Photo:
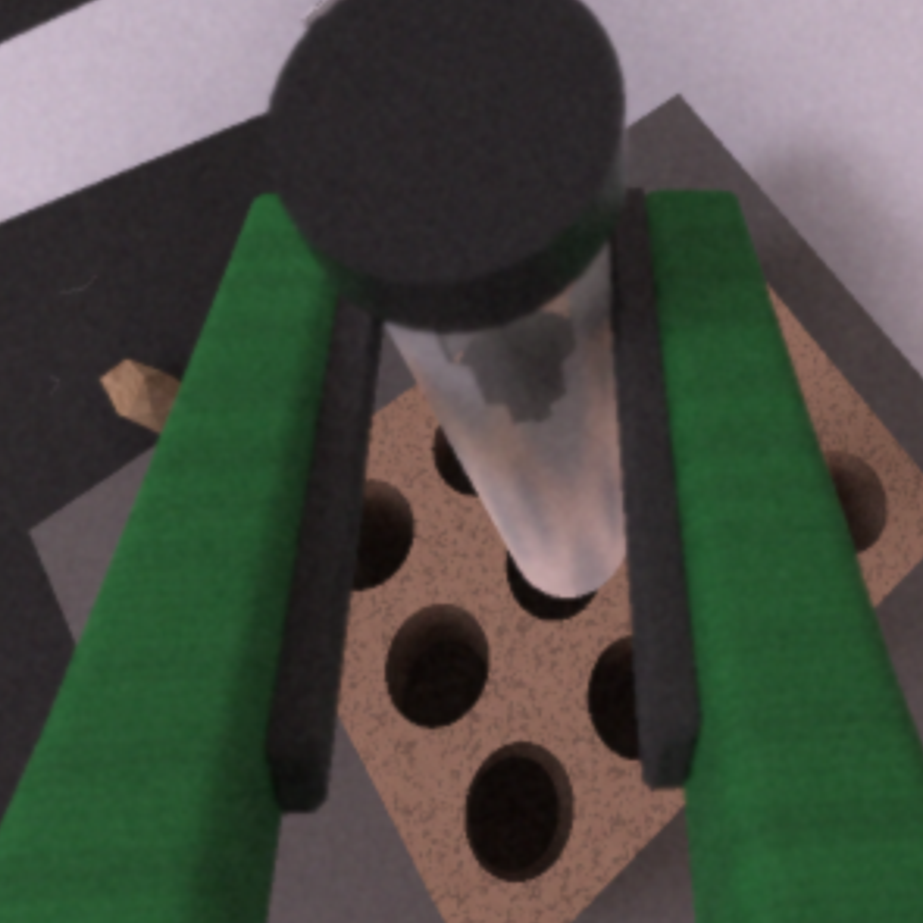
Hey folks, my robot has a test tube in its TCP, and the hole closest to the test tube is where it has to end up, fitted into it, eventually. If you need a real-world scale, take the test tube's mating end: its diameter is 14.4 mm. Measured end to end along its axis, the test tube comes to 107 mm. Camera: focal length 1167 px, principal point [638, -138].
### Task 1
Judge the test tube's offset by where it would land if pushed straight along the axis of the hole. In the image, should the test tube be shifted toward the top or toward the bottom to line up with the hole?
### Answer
Toward the top
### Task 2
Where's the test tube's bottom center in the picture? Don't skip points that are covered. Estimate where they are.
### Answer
[570, 527]
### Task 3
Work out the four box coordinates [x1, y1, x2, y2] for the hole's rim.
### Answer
[505, 508, 604, 621]
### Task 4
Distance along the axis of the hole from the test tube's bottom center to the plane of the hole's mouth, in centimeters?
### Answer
Can't tell exactly from nearly end-on: roughly 4 to 6.2 cm. A side view would settle it.
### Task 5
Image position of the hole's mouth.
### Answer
[555, 563]
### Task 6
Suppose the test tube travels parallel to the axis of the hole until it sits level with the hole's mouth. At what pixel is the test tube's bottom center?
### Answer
[552, 591]
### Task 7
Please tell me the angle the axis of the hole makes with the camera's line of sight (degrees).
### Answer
9°
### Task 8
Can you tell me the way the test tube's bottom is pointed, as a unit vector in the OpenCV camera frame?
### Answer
[0.01, 0.63, 0.77]
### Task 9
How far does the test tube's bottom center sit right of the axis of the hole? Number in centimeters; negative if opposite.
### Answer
0.0
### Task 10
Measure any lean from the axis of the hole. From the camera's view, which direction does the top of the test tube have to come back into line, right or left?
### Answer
Right
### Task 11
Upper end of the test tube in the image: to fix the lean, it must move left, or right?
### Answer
right
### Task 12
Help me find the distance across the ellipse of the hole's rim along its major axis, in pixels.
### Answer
113 px
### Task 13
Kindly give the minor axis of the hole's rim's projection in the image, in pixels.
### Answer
98 px
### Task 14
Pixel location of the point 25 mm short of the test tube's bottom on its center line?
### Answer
[556, 481]
